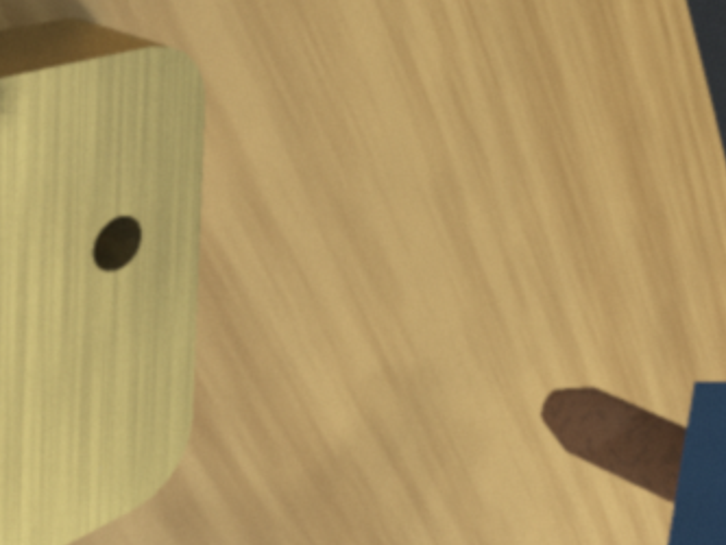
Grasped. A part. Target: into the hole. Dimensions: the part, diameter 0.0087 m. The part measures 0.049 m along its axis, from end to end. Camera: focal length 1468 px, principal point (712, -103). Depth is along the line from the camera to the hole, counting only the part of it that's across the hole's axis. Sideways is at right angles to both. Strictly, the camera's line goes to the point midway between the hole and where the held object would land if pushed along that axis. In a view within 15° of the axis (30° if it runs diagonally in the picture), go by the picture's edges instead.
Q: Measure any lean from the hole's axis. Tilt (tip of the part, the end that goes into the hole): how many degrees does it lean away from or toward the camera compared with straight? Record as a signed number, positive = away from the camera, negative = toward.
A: 6°
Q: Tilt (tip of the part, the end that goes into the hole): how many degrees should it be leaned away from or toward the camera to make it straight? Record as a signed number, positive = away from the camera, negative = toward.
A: -6°
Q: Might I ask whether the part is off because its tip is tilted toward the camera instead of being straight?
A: No
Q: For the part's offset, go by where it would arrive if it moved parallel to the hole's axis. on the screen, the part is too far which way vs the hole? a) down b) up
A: b
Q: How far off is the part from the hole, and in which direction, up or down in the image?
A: 2.3 mm up
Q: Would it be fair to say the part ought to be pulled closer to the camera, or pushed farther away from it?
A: pulled
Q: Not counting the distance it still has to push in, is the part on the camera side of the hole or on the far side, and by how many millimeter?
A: On the far side, 2.7 mm.
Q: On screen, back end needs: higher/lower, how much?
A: Higher, 2°
